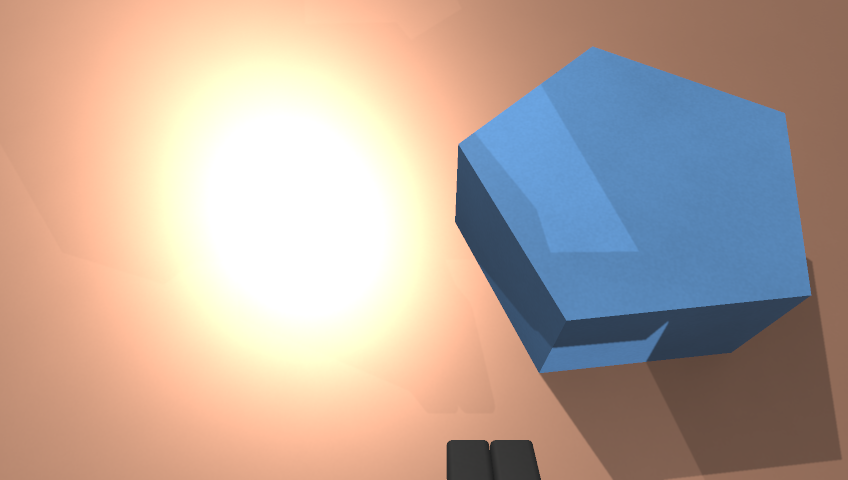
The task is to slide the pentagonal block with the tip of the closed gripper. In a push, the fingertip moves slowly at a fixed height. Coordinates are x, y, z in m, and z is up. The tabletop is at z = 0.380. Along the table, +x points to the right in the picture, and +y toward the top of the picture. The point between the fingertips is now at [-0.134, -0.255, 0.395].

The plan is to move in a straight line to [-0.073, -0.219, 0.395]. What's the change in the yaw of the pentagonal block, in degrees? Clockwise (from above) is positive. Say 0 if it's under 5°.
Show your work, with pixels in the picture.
The push goes from [488, 465] to [742, 300].
In the picture, it goes mostly right.
The center of mass is at [617, 213]. Projected to the push's height, it's at [615, 217].
The push's line passes below the center of mass.
Pushing right, below the center of mass, turns it counterclockwise.
Answer: -17

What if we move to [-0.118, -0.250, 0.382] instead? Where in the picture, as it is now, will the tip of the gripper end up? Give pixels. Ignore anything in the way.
[552, 449]

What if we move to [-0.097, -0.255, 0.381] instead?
[650, 474]
